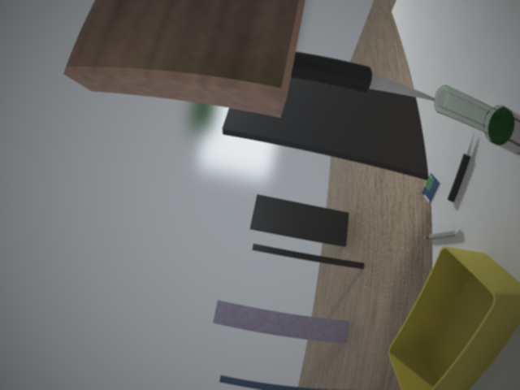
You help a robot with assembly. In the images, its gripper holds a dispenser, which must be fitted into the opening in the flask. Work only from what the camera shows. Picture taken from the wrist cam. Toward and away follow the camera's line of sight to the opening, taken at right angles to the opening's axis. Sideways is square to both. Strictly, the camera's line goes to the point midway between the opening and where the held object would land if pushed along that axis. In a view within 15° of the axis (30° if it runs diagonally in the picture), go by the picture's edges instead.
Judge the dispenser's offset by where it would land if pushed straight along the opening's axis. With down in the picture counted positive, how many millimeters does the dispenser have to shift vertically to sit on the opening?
-1.8 mm
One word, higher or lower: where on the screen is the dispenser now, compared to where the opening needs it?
lower
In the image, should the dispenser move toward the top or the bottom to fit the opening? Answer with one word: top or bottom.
top
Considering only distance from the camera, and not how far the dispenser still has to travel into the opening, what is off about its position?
It is too far from the camera
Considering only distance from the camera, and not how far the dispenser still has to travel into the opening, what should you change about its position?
Move it closer to the camera
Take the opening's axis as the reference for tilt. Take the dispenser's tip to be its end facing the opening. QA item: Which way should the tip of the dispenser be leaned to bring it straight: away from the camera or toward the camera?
The tip should be leaned 3° away from the camera.
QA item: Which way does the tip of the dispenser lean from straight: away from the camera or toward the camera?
The tip leans 3° toward the camera.
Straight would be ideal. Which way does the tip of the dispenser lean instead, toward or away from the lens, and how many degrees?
Toward the lens, 3°
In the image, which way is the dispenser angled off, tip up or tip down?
Tip up
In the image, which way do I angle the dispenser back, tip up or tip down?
Tip down
